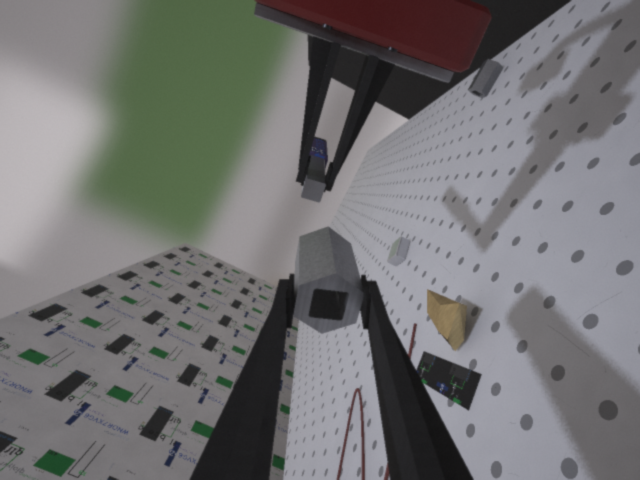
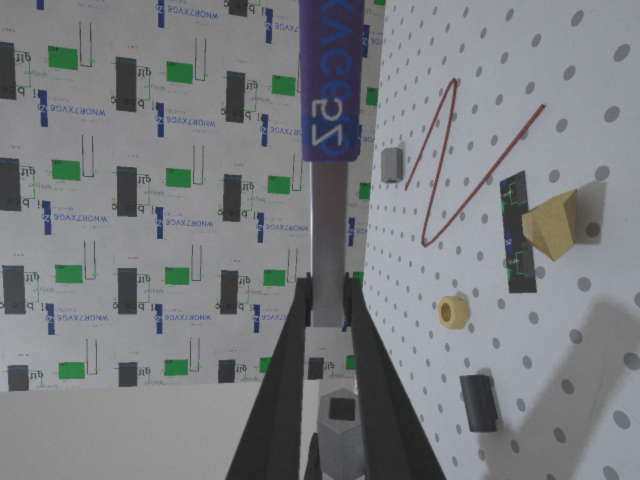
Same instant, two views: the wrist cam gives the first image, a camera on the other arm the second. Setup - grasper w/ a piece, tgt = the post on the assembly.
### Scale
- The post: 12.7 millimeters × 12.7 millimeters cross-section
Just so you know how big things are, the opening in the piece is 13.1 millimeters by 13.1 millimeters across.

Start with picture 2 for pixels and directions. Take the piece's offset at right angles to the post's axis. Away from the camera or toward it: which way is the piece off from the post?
away
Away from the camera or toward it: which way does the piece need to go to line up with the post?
toward
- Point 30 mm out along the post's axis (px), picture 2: (326,372)
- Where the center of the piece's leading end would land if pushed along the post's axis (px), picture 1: (322,205)
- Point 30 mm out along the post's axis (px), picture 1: (311,208)
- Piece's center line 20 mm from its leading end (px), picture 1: (325,276)
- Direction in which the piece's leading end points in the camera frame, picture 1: [-0.04, -0.46, 0.89]
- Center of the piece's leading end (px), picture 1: (322,252)
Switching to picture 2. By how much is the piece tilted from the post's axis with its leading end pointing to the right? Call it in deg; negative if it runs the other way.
-3
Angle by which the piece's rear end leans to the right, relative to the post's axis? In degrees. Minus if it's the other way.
+3
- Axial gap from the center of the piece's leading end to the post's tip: 62.2 mm
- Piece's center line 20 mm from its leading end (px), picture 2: (343,435)
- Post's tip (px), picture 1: (313,190)
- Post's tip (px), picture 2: (327,317)
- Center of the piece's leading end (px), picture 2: (342,408)
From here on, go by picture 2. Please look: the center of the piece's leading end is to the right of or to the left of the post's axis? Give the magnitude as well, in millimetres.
7.8 mm right
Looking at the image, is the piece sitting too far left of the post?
No
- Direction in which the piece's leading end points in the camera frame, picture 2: [-0.05, -0.91, -0.42]
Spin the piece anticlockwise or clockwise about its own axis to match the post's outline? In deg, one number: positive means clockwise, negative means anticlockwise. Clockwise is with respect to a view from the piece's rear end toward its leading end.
+7
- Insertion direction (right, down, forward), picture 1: [0.01, -0.45, 0.89]
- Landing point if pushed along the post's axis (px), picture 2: (346,306)
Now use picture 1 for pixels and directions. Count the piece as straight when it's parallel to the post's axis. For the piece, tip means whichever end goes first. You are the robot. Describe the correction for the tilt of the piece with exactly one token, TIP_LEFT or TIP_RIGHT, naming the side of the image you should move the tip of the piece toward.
TIP_RIGHT
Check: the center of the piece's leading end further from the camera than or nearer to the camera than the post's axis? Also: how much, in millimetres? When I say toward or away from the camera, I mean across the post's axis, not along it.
9.6 mm further
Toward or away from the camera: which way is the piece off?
Away from the camera
